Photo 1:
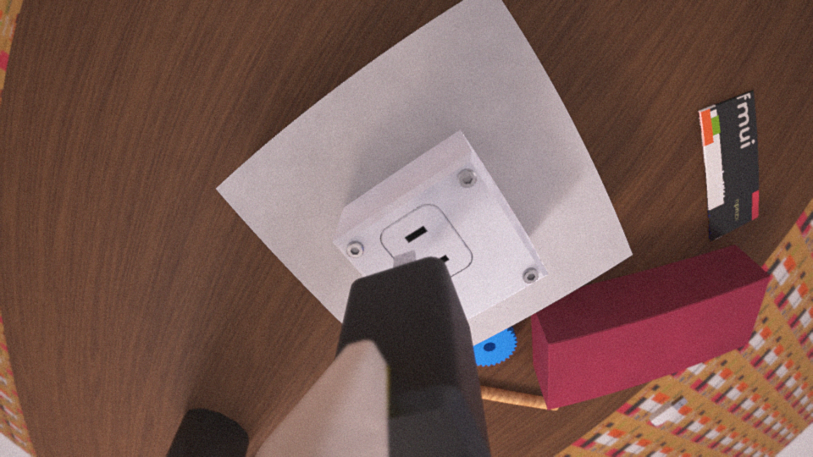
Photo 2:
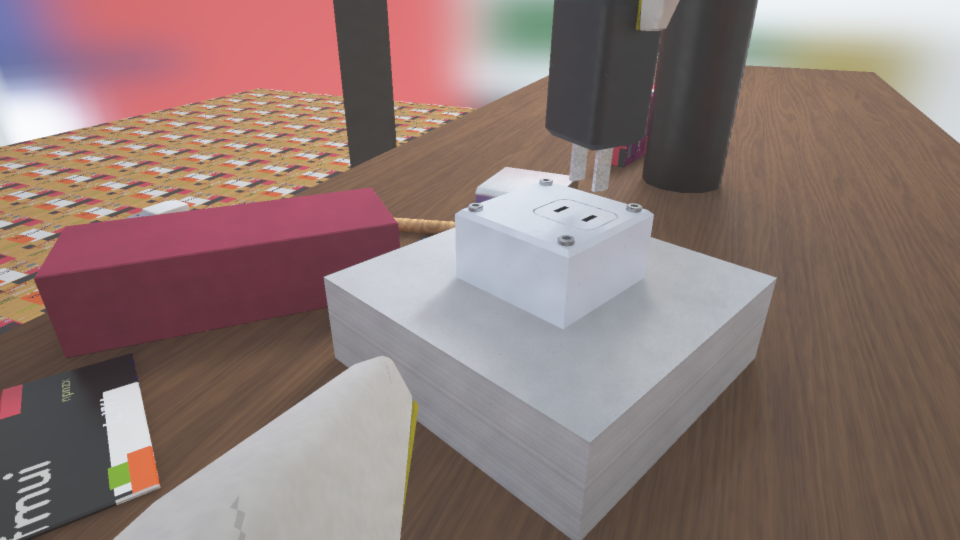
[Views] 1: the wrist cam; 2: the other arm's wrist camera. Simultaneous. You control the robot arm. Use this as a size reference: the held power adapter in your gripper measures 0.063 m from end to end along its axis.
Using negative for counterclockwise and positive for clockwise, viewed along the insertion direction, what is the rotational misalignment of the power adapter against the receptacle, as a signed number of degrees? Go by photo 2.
+14°
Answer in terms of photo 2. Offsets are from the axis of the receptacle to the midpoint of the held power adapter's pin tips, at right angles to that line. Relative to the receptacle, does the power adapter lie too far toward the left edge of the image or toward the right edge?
It lies too far toward the right edge.
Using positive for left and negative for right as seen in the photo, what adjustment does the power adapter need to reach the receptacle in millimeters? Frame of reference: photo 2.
+3.8 mm
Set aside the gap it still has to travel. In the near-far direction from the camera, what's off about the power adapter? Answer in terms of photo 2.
It's too far from the camera.
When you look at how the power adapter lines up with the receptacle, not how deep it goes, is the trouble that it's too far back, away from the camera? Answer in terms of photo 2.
Yes
